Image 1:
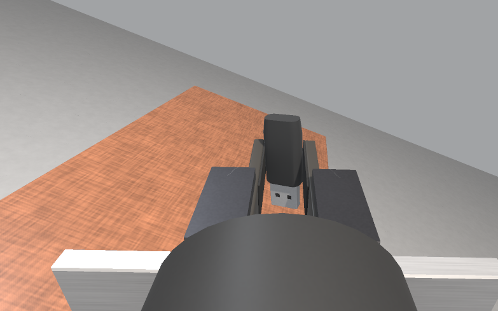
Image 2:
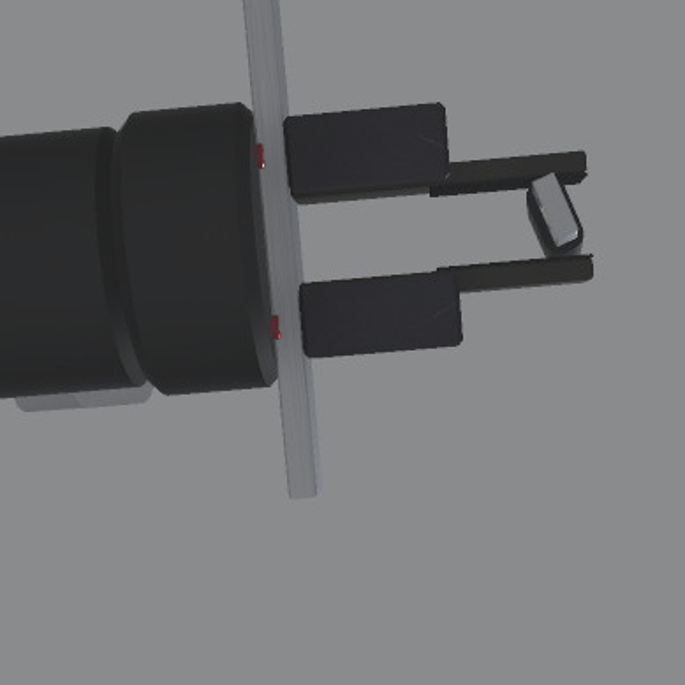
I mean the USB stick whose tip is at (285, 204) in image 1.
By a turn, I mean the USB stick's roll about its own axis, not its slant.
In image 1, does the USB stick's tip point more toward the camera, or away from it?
Away
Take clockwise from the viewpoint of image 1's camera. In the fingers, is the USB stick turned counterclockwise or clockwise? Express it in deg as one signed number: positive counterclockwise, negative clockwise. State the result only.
-20
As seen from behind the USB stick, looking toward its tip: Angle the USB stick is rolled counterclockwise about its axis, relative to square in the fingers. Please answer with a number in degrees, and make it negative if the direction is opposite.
-20
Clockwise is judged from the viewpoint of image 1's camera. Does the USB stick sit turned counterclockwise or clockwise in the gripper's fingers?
Clockwise
